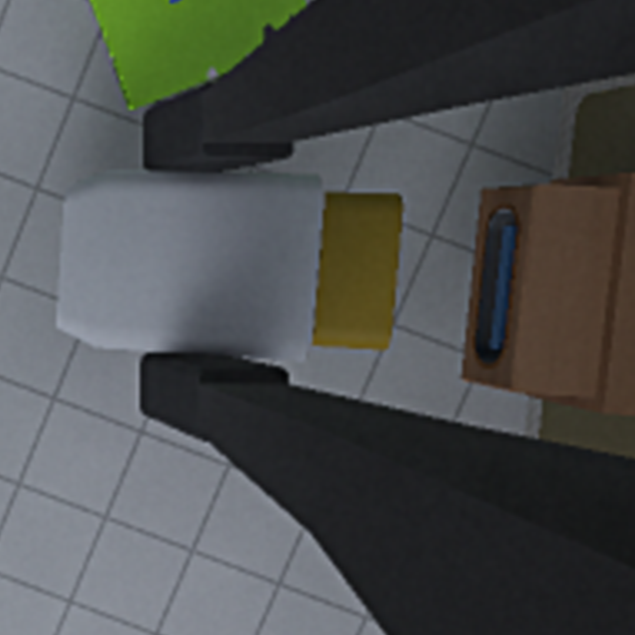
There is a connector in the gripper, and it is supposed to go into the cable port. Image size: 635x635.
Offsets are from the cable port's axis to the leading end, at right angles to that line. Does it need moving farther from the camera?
Yes.

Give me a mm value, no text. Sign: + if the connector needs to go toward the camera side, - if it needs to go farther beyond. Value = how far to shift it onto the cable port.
-3

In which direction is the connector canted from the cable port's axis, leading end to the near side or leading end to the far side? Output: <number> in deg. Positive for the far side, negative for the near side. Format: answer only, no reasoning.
-16

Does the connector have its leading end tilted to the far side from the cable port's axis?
No

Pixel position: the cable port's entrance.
(495,287)

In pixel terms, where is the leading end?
(393,272)

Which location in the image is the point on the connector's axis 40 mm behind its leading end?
(103,259)

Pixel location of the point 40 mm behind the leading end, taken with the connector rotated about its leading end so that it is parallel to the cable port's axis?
(110,257)

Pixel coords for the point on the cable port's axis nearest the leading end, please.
(381,281)

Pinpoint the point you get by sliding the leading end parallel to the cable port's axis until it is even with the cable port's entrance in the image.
(510,278)
